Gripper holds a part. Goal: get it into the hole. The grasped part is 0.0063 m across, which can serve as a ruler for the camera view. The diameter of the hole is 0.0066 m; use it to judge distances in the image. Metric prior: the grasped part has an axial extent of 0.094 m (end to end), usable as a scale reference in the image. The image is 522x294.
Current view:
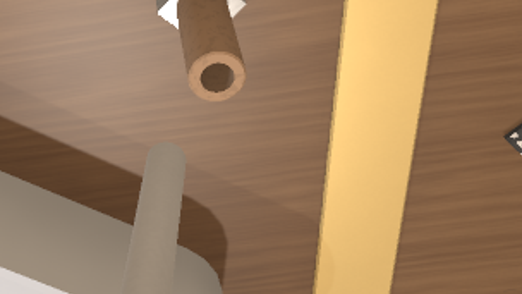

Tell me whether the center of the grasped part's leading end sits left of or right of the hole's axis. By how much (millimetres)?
11.1 mm left
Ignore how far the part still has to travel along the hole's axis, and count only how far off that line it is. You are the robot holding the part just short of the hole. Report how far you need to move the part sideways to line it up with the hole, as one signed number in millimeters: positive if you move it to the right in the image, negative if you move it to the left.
+11.1 mm
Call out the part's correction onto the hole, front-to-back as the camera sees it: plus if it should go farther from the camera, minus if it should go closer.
+6.3 mm
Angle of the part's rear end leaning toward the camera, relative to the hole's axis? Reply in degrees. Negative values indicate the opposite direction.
9.6
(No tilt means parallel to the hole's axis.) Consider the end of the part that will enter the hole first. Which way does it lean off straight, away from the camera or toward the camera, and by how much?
Away from the camera, 9.6°
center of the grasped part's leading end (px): (166, 159)
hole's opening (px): (217, 77)
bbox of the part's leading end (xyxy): [147, 142, 186, 176]
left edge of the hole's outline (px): (200, 80)
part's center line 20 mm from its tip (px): (156, 224)
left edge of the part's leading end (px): (147, 161)
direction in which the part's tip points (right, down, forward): [0.15, -0.39, 0.91]
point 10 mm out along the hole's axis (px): (223, 106)
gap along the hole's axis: 32.2 mm
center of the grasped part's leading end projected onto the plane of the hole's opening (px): (154, 59)
